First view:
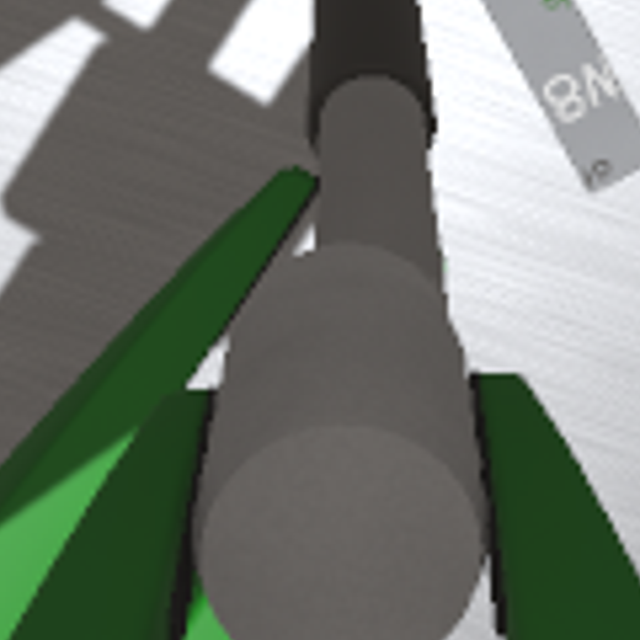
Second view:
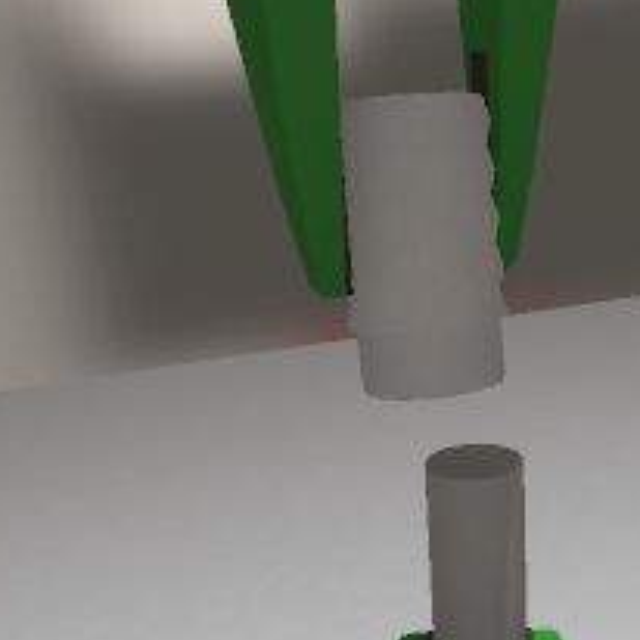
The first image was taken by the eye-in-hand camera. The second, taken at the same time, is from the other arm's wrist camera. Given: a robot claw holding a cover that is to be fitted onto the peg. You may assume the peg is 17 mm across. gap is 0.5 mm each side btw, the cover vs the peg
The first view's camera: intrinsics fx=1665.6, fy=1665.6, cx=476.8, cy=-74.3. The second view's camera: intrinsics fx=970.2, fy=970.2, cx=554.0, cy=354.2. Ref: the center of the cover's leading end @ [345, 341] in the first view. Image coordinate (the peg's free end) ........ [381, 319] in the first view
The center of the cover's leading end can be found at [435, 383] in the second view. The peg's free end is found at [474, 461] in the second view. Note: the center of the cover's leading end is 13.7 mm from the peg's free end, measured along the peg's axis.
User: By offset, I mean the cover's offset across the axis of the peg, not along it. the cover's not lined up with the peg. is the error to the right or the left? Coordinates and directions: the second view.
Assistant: to the left
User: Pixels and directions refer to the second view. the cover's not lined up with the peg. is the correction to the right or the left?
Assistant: to the right
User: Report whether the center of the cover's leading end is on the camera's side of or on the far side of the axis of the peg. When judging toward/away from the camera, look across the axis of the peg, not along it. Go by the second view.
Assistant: Far side
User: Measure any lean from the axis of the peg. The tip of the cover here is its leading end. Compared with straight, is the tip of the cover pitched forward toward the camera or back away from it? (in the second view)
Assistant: The tip is pitched forward toward the camera.
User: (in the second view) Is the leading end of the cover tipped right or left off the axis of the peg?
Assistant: Right
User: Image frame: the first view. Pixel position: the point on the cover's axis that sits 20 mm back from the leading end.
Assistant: [344, 420]
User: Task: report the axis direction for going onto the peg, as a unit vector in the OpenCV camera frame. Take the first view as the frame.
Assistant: [-0.08, -0.27, 0.96]
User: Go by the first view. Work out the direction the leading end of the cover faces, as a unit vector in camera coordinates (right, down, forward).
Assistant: [-0.07, -0.16, 0.98]
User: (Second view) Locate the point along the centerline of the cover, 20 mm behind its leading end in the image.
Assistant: [422, 266]
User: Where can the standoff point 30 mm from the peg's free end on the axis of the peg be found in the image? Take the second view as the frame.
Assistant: [468, 290]
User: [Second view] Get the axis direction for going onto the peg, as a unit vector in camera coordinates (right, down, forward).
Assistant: [0.01, 0.96, 0.26]
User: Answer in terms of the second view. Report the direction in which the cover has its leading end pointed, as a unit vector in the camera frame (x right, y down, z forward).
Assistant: [0.08, 0.98, 0.19]
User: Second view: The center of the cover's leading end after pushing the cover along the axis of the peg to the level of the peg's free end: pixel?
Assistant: [438, 458]
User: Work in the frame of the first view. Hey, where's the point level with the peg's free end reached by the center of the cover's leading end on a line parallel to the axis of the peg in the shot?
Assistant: [345, 285]
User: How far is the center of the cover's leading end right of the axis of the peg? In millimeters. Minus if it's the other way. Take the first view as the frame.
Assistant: -4.3
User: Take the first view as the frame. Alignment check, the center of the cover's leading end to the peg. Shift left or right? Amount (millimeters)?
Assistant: 4.3 mm right
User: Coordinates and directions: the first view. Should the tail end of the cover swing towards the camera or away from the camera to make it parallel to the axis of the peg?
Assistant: Away
